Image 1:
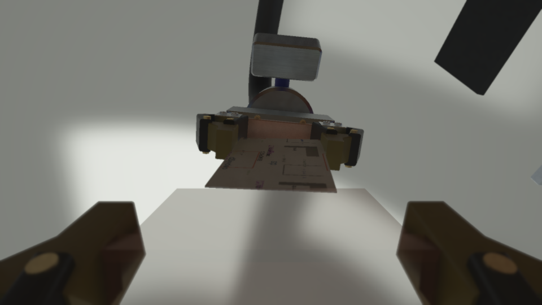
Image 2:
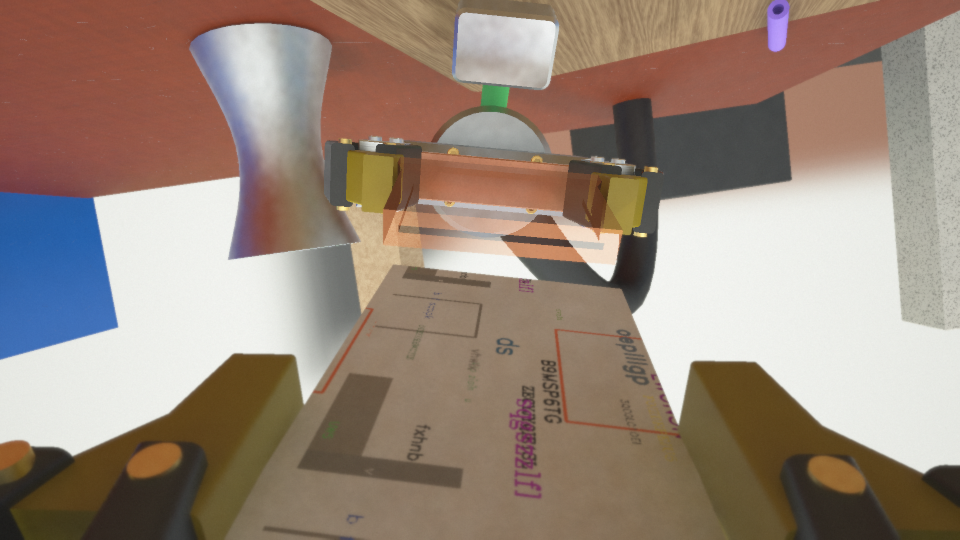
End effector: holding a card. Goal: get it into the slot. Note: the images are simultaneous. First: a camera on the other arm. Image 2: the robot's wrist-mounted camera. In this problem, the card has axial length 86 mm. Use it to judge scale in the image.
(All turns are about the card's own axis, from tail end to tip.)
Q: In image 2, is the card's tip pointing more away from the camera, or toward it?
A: Away
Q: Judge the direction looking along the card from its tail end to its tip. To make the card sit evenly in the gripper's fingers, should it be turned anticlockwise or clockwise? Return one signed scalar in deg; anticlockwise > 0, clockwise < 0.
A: 5
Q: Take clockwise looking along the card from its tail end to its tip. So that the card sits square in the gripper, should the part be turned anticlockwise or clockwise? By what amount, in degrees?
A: 5 degrees anticlockwise
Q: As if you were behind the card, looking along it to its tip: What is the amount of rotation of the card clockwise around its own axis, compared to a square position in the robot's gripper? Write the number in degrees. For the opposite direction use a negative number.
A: 5
